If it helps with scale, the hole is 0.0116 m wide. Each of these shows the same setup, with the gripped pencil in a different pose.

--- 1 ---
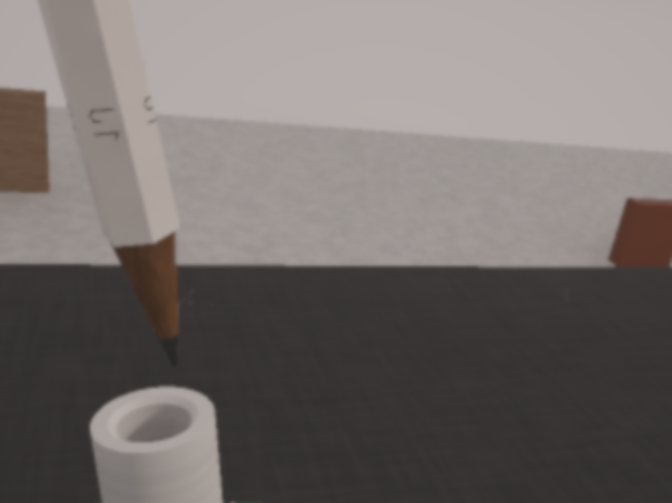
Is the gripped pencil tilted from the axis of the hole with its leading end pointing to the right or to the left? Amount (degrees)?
Right, 6.7°
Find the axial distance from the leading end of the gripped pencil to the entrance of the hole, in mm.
10 mm

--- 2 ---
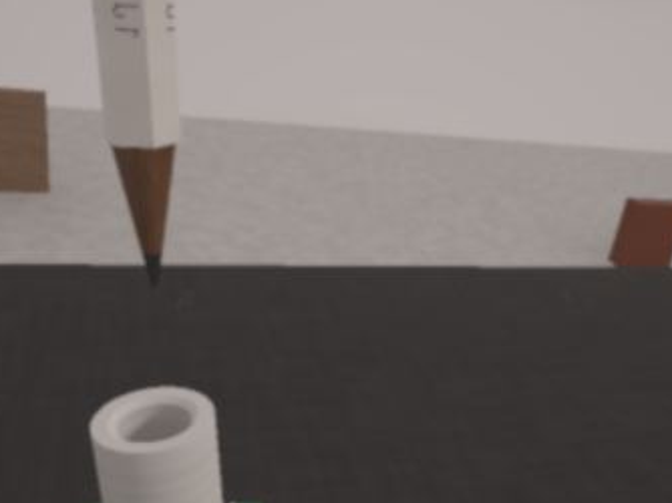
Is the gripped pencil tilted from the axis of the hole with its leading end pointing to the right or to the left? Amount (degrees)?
Left, 1.8°
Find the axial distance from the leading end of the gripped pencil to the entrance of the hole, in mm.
20 mm

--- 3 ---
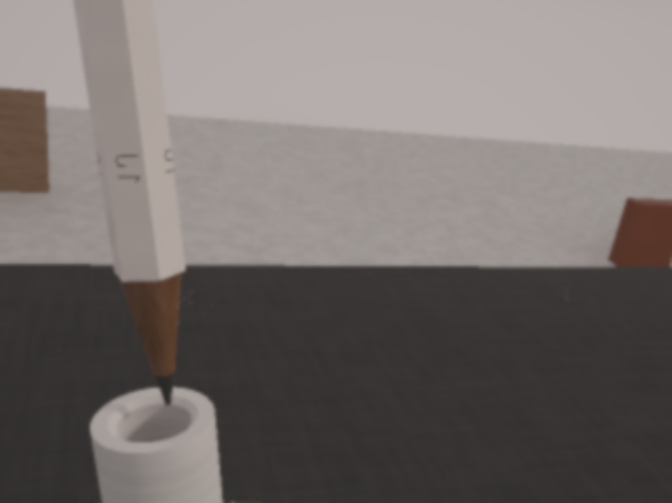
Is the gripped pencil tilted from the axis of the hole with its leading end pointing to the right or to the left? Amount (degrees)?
Right, 1.1°
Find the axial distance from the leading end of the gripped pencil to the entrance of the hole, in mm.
1 mm

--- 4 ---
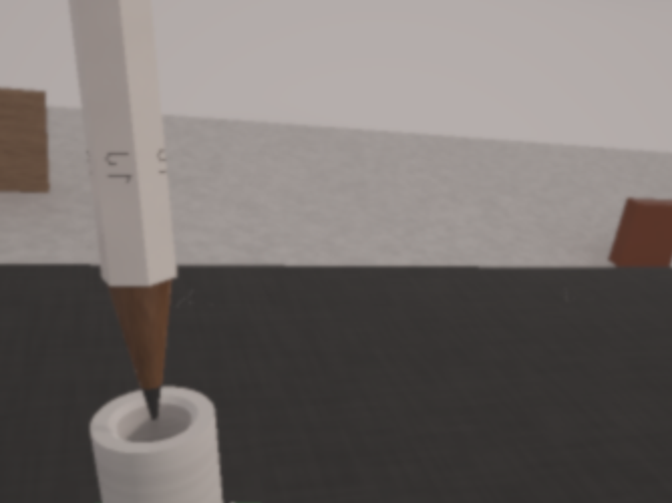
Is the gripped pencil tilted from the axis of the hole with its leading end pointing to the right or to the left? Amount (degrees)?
Left, 0.8°
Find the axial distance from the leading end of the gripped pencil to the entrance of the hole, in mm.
3 mm

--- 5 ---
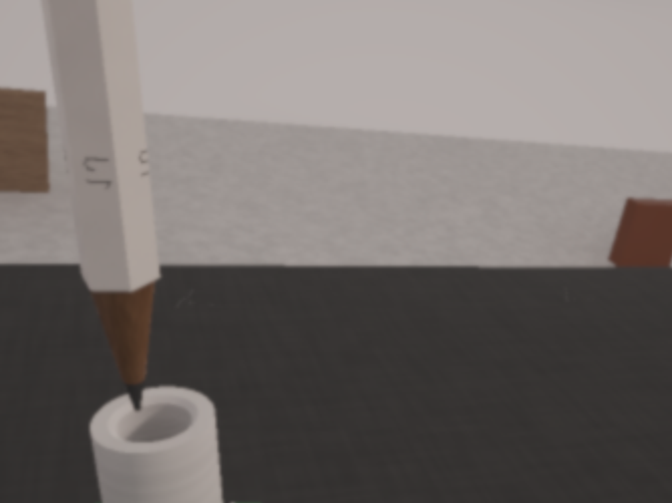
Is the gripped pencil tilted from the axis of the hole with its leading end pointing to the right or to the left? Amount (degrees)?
Left, 0.4°
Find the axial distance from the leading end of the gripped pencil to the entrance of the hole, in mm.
4 mm

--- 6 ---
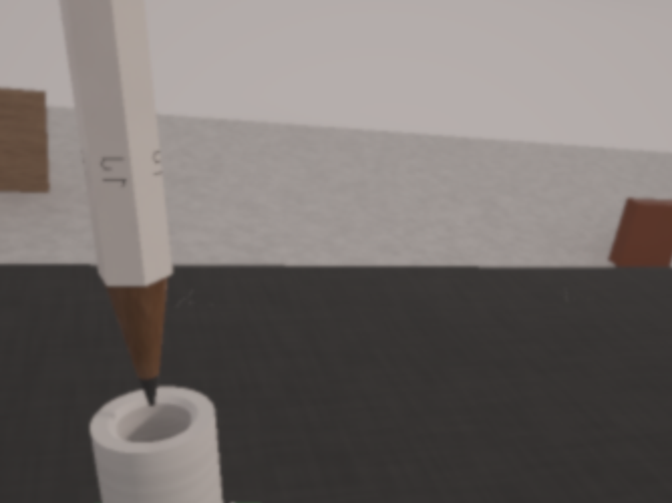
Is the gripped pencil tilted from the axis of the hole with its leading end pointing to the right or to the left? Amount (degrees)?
0.0°
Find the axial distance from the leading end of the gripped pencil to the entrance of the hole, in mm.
2 mm

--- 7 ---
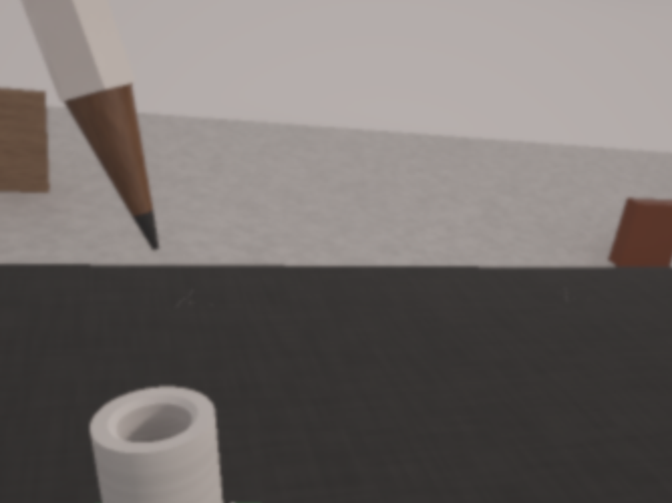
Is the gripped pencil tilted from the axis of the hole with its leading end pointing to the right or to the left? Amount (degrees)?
Right, 13.2°
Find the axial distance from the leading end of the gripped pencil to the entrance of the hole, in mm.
28 mm

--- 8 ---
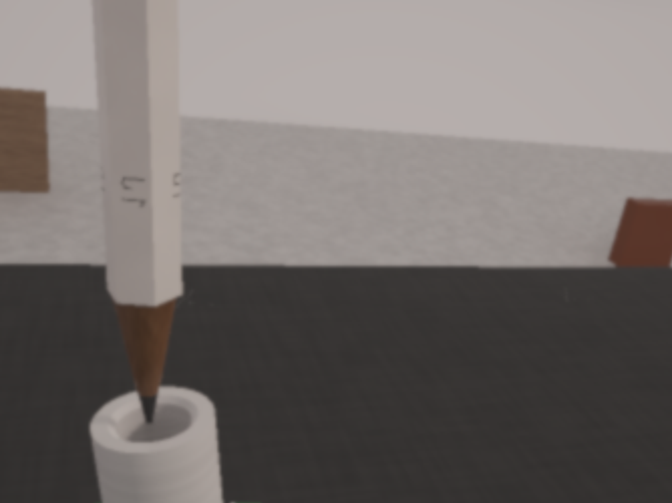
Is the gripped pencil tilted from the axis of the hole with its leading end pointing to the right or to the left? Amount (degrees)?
Left, 4.3°
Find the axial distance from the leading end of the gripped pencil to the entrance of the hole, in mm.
0 mm
